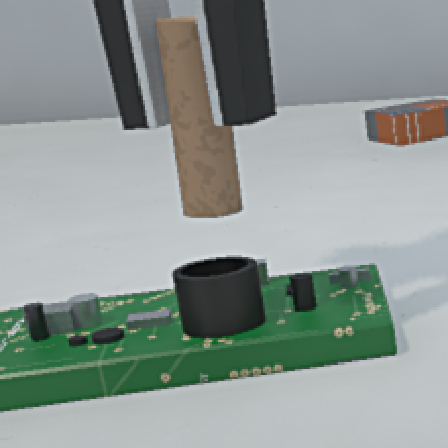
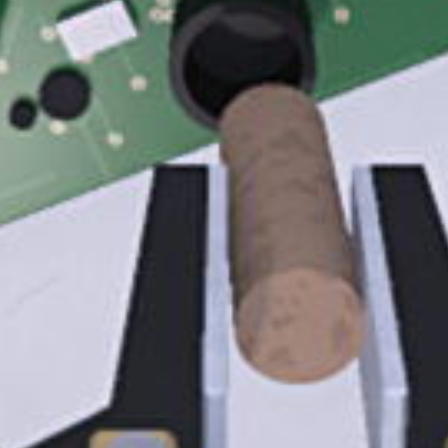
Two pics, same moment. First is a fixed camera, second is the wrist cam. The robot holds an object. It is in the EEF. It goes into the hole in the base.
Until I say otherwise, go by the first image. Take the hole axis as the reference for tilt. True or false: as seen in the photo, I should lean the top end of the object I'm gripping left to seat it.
True

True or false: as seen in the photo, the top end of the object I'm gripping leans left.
False

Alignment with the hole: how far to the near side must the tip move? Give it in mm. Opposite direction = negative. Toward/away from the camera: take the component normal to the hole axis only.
-3.6

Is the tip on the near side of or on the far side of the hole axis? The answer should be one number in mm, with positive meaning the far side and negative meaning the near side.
-3.6

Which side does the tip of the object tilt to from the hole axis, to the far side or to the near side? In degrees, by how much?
1° to the far side

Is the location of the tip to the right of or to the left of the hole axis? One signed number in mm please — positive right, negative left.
2.0

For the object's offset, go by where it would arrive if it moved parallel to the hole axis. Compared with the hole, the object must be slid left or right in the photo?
Left
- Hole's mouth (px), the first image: (214, 267)
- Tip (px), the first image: (213, 211)
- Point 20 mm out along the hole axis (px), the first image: (199, 184)
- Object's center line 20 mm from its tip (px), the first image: (201, 124)
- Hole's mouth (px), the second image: (242, 70)
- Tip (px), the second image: (272, 134)
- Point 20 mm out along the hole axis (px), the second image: (243, 139)
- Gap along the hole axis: 14.2 mm
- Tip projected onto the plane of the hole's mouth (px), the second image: (269, 85)
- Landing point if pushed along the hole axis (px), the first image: (224, 269)

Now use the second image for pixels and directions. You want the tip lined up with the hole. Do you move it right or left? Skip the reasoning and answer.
Left

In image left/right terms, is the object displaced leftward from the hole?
No
